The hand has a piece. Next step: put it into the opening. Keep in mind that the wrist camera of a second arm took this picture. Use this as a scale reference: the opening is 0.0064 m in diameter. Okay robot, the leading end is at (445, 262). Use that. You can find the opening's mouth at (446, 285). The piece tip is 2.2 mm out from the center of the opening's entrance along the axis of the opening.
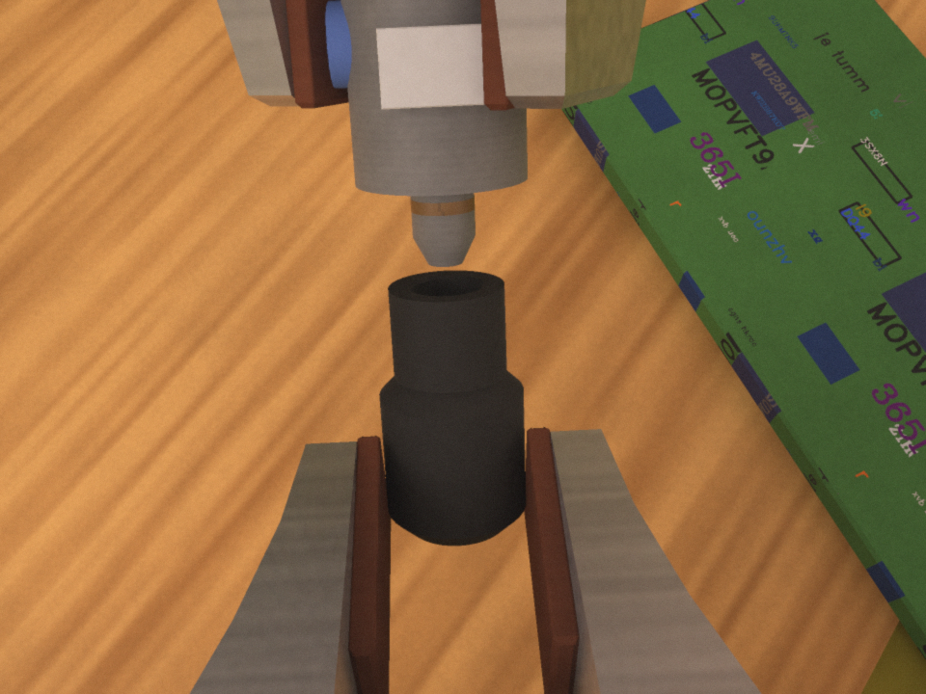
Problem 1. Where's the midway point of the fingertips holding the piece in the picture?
(437, 101)

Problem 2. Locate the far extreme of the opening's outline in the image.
(445, 276)

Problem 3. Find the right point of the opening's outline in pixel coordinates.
(481, 283)

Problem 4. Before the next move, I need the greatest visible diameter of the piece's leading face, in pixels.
35 px

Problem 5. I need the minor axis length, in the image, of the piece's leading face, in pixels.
8 px

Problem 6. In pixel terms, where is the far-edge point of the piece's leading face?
(445, 258)

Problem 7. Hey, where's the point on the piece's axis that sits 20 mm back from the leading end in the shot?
(434, 26)

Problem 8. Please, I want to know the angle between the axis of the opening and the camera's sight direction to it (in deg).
74 deg

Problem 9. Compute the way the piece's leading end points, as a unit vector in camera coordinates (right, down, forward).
[0.04, 0.94, 0.33]

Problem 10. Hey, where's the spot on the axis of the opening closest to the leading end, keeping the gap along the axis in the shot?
(445, 261)

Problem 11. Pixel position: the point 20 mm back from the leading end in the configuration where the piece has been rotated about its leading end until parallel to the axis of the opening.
(433, 26)

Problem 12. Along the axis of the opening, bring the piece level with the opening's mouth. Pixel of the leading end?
(446, 286)

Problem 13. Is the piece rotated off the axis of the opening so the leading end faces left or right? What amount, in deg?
0 deg

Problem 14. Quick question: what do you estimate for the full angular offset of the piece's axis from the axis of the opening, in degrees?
0 deg
